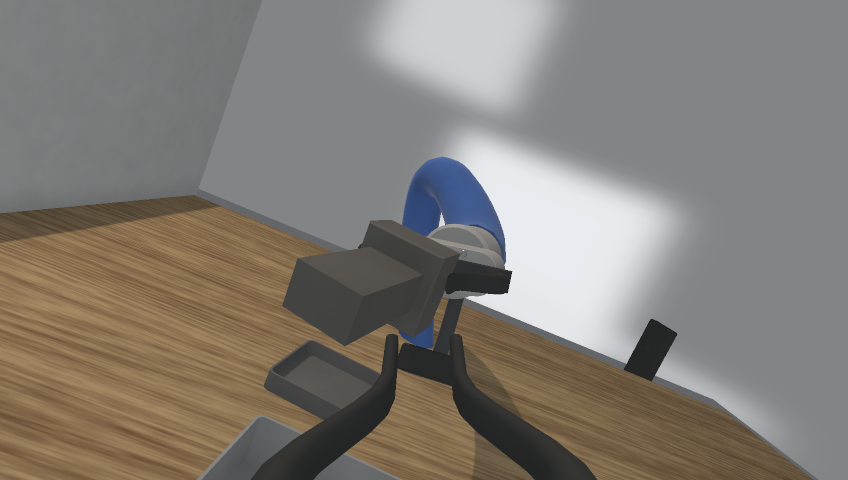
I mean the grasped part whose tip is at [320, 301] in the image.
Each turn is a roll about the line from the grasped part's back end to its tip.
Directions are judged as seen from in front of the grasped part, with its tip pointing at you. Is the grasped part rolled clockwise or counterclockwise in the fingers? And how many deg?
Clockwise, 13°
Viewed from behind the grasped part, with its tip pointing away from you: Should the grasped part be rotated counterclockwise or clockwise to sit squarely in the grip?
Clockwise
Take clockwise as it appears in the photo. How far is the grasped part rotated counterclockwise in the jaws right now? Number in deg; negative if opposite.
-13
